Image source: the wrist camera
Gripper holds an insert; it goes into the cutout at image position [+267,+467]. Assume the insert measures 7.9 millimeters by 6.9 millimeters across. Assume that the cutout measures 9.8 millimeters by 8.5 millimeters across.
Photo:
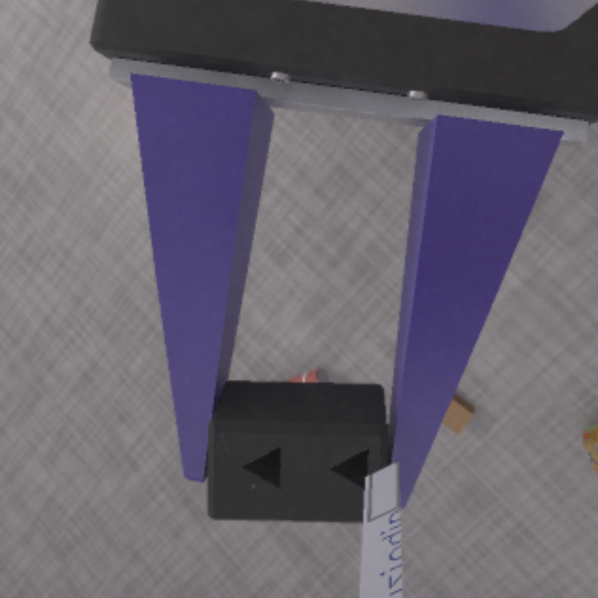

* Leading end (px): (387, 478)
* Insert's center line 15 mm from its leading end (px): (387, 531)
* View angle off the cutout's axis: 34.9 deg
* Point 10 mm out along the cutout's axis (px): (261, 498)
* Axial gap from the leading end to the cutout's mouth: 9.3 mm
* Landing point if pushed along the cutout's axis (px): (385, 450)

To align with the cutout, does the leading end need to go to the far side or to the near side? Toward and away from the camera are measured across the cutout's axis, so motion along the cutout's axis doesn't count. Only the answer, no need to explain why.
Far side

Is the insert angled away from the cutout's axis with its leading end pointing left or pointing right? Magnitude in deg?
3.3 deg right
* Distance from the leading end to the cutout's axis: 26.5 mm
